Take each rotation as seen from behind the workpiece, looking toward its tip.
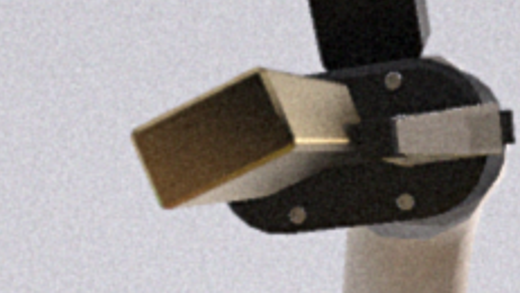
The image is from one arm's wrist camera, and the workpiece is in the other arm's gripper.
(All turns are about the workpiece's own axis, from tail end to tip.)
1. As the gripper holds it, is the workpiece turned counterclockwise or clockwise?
clockwise
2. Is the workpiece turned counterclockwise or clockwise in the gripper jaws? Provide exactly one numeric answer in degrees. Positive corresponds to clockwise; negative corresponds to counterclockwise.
17
